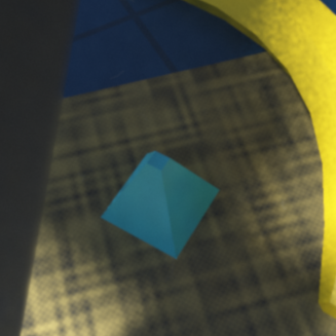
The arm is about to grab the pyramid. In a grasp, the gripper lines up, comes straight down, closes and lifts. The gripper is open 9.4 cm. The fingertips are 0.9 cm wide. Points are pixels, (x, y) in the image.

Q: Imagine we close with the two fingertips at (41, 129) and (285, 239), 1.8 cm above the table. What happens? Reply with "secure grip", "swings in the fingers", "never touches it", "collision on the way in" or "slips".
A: secure grip
